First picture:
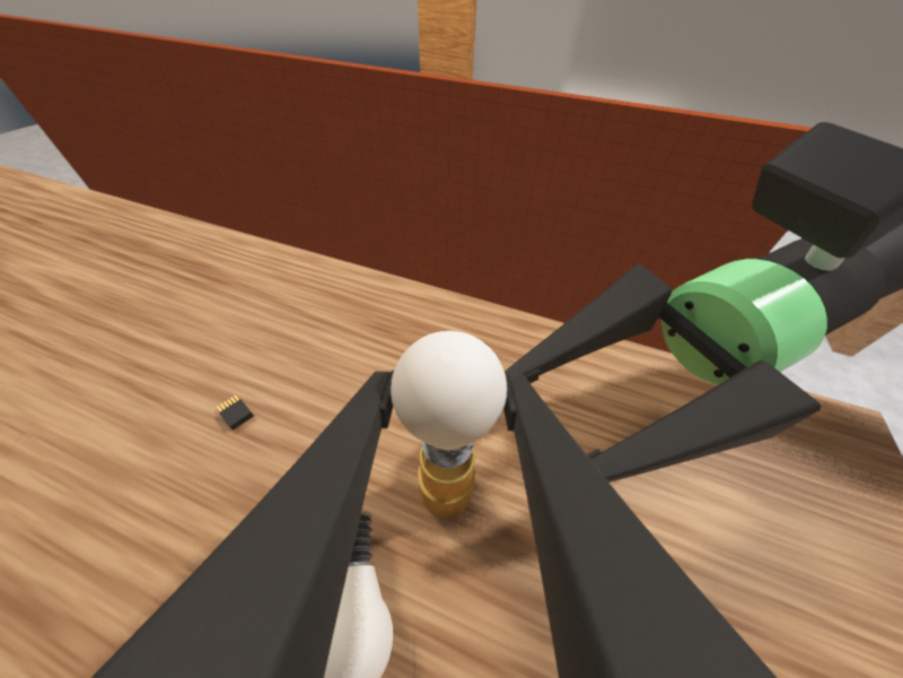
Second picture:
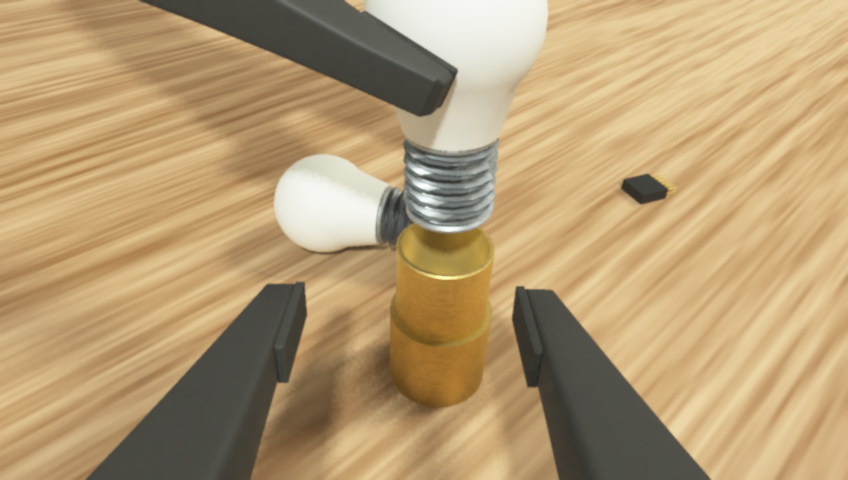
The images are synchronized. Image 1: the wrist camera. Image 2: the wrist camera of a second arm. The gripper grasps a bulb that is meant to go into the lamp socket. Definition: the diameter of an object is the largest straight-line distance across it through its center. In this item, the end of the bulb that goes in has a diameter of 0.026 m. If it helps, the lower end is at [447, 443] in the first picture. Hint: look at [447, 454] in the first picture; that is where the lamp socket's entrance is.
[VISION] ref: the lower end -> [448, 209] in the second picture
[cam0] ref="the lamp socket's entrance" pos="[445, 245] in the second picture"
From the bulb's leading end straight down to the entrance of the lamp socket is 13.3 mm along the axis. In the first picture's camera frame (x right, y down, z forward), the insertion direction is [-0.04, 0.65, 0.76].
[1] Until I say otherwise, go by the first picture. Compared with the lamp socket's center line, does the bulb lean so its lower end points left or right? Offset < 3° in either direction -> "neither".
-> neither

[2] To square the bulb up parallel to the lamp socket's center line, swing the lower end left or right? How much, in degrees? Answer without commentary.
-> 0°
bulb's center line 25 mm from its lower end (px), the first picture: [448, 421]
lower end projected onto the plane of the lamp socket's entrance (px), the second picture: [446, 245]
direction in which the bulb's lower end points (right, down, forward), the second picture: [0.00, 0.80, 0.60]
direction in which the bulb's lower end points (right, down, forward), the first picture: [-0.03, 0.62, 0.79]
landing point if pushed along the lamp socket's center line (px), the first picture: [447, 454]

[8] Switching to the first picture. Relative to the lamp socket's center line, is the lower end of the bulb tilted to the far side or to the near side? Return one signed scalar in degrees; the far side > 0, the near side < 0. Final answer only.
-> +2

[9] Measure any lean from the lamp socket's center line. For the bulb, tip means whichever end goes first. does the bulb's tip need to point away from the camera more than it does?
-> no

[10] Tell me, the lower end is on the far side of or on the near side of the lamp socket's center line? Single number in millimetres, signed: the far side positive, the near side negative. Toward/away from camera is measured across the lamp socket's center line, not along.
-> +0.2
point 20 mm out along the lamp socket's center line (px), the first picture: [447, 438]
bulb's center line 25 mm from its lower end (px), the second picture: [451, 130]

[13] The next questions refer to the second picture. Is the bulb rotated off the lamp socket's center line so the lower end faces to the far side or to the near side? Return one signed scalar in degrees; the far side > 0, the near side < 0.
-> -1
